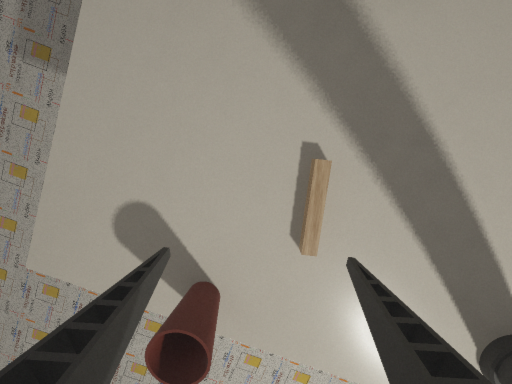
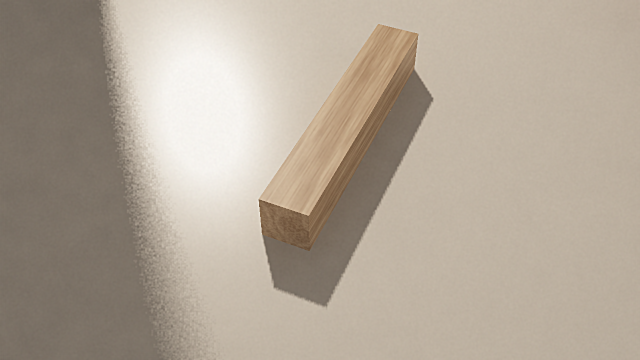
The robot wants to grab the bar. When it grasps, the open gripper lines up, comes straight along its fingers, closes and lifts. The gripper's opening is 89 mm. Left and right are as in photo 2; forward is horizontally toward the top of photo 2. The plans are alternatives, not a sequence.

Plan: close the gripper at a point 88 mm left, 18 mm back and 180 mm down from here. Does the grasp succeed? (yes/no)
no

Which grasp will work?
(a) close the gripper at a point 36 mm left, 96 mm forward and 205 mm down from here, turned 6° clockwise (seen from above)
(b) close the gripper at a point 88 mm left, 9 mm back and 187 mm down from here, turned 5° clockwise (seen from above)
(a)

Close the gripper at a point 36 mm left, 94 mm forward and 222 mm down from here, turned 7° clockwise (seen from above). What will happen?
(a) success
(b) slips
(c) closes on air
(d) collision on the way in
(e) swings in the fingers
d
